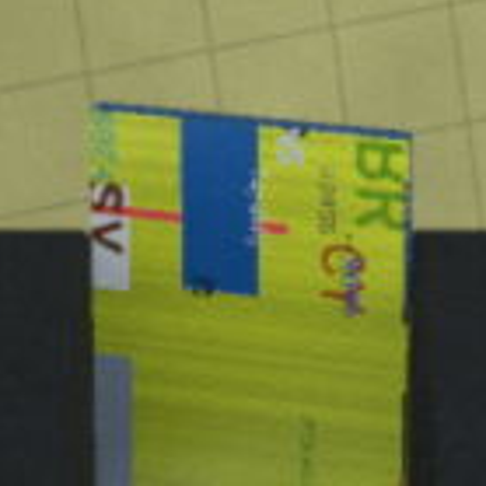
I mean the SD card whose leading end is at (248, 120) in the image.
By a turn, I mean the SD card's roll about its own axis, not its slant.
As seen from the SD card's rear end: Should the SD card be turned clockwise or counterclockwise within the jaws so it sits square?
Clockwise

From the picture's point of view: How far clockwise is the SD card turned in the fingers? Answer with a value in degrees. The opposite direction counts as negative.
13.5

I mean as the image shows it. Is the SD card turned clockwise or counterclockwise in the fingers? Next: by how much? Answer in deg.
Clockwise, 13.5°
